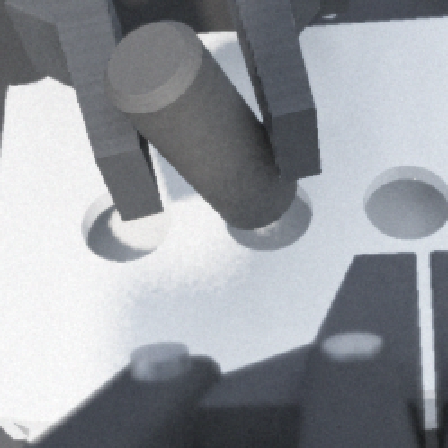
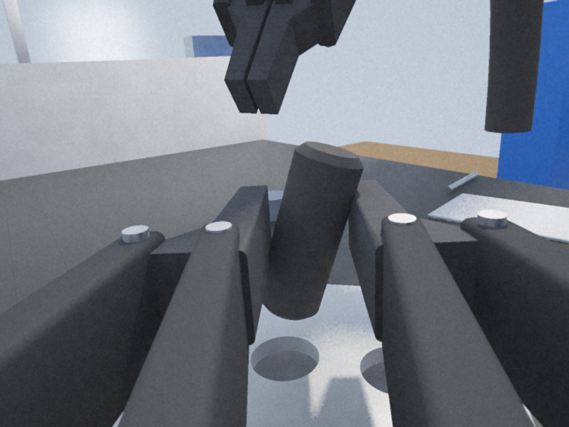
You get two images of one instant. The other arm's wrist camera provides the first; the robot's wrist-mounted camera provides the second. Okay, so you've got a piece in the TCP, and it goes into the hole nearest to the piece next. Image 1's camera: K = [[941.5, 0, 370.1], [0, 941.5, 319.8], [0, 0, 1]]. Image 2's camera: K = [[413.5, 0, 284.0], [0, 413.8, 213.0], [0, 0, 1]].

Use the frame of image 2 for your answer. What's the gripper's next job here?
Swing the piece's back end 17 degrees left and 2 degrees away from the camera, pivoting on its tip. Move the piece 1.6 mm left and 4.4 mm toward the camera. Then push it straight in.
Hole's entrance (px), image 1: (268, 212)
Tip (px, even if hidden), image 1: (260, 195)
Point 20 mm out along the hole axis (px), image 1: (257, 156)
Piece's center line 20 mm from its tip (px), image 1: (216, 142)
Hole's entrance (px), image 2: (284, 357)
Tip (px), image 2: (287, 305)
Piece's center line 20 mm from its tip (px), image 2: (305, 241)
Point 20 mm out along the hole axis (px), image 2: (280, 293)
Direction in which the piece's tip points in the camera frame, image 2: [-0.24, 0.91, 0.33]
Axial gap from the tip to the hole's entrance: 13.6 mm
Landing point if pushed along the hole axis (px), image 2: (289, 346)
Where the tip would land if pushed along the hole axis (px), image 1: (267, 231)
